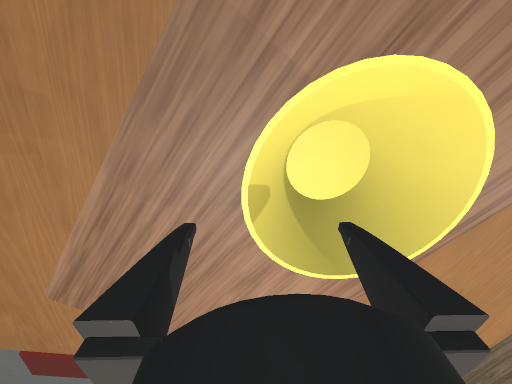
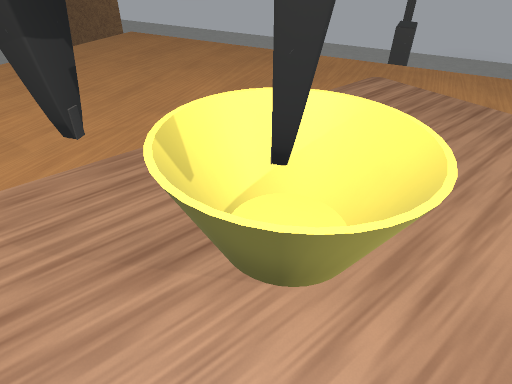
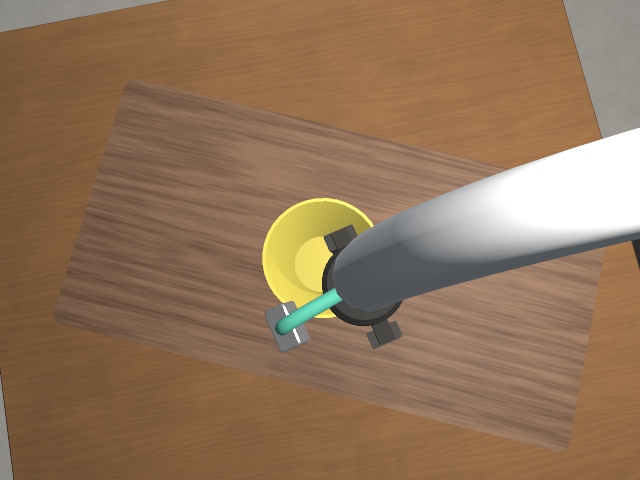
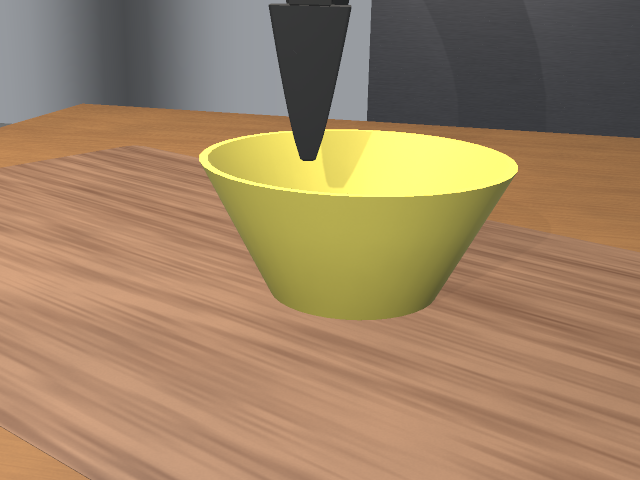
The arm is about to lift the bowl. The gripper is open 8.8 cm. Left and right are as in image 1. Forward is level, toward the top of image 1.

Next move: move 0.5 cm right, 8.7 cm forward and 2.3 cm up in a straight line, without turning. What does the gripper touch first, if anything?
Nothing
